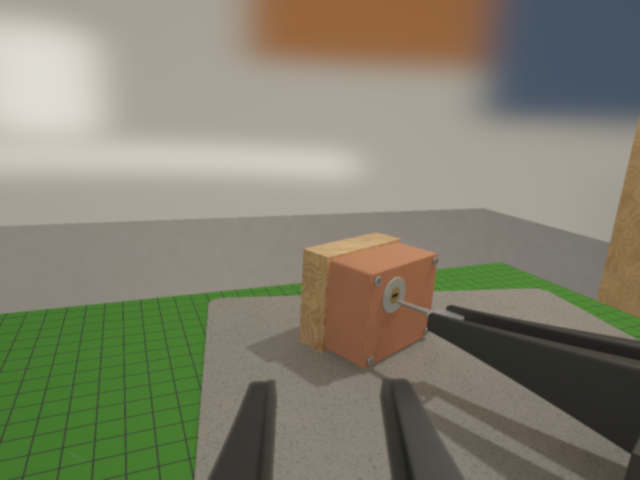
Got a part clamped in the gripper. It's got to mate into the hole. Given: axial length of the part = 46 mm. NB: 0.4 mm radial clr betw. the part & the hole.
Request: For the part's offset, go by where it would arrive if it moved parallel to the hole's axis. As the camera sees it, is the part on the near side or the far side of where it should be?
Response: the far side
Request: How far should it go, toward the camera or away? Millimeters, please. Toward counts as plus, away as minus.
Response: +3 mm
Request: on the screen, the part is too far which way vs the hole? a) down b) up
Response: a
